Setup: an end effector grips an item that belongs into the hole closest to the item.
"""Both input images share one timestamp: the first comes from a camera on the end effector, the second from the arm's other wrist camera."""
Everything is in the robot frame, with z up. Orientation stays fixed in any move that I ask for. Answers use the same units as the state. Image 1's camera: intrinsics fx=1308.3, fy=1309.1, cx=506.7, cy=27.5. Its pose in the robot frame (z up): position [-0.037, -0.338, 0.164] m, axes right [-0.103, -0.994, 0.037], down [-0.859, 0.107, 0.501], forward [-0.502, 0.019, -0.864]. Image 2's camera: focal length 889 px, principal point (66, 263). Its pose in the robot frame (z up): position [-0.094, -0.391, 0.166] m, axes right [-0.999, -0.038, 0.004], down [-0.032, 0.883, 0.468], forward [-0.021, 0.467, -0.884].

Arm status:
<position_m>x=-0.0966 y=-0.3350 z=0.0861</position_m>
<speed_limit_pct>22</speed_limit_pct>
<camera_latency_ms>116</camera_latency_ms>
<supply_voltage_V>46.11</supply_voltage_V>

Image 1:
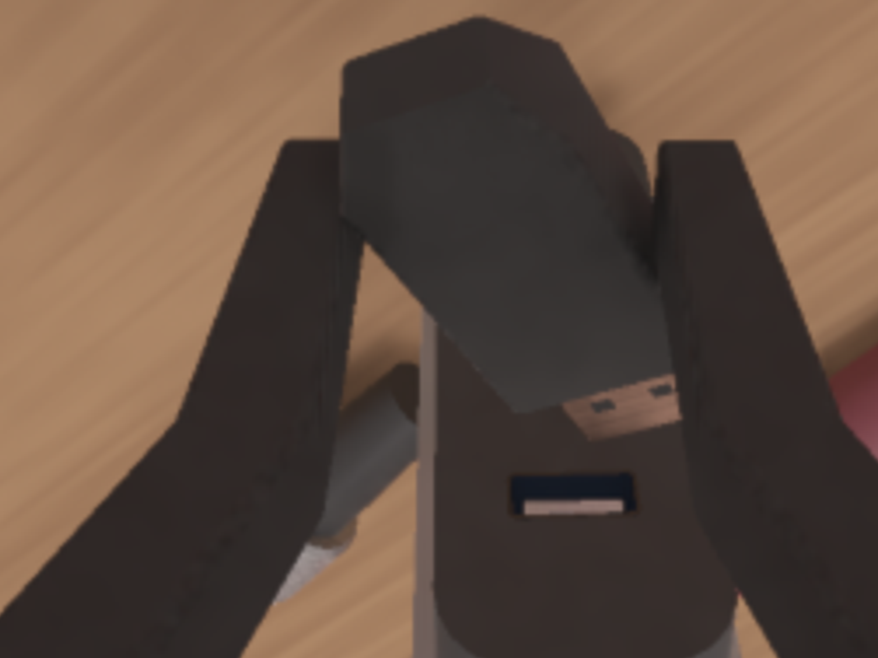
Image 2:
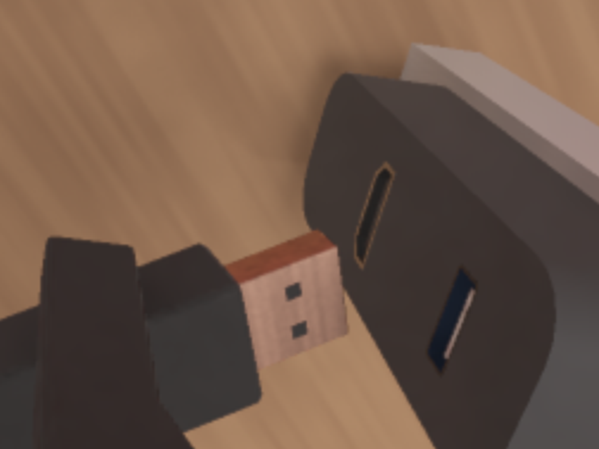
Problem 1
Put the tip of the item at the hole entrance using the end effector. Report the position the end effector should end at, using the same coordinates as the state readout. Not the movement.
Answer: x=-0.1135 y=-0.3272 z=0.0807
